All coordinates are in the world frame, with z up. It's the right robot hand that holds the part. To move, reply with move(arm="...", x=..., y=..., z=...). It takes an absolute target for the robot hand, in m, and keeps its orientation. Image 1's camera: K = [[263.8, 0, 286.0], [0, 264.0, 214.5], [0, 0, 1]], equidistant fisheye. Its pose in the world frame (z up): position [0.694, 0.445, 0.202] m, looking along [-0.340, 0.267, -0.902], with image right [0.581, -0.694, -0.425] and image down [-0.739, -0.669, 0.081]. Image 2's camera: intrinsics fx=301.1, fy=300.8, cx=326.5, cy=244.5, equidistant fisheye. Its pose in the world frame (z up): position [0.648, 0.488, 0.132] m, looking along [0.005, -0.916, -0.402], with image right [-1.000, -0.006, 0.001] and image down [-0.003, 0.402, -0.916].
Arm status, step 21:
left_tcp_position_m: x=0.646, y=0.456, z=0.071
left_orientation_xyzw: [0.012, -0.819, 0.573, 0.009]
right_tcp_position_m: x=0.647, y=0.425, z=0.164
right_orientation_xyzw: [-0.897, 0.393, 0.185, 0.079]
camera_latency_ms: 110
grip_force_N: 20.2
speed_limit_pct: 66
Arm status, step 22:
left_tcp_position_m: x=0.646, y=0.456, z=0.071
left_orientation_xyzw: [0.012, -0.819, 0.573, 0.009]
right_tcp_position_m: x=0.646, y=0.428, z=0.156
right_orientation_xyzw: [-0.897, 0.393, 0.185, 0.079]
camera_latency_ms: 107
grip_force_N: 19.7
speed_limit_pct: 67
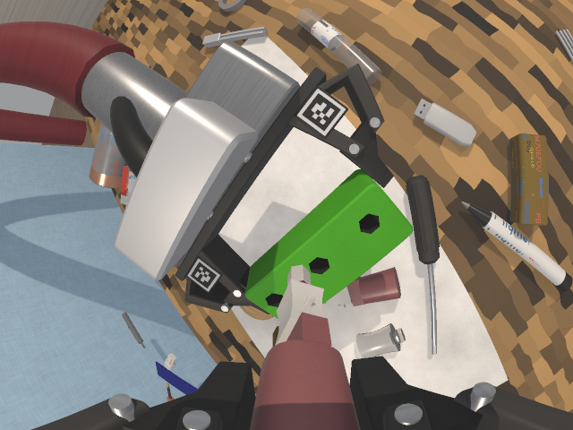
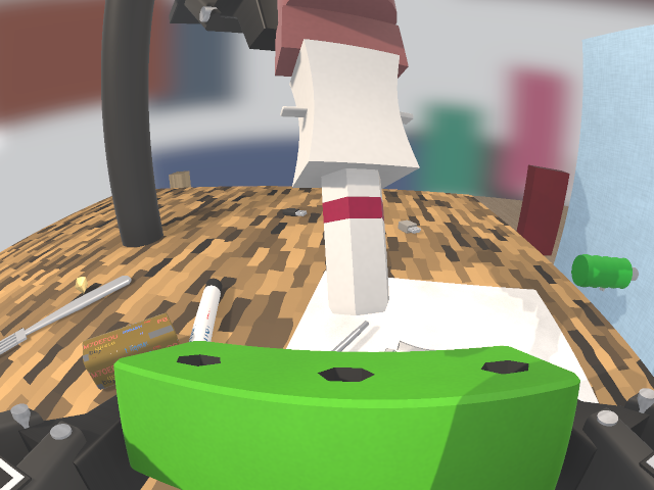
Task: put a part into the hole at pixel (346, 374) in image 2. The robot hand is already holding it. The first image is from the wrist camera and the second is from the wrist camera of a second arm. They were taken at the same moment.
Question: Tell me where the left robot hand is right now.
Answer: x=0.646, y=0.456, z=0.071
